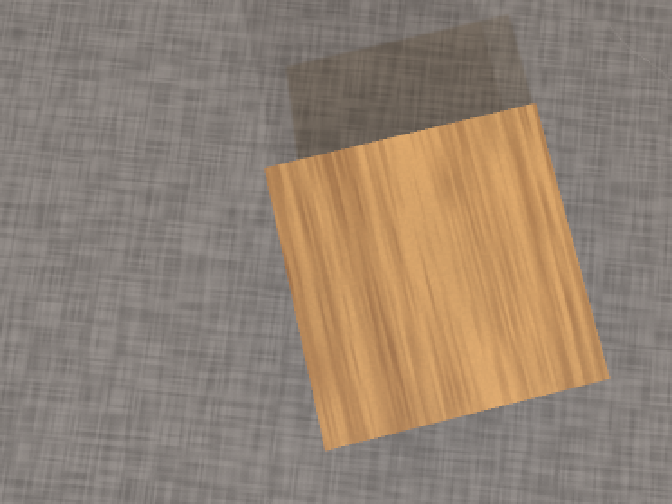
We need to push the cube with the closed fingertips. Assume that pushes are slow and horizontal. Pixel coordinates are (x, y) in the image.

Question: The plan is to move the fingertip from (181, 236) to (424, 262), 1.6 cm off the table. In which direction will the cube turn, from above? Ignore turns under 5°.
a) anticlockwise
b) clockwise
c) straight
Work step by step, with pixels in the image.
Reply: In the image, it goes mostly right.
The center of mass is at (434, 280).
The push's line passes above the center of mass.
Pushing right, above the center of mass, turns it clockwise.
Answer: b
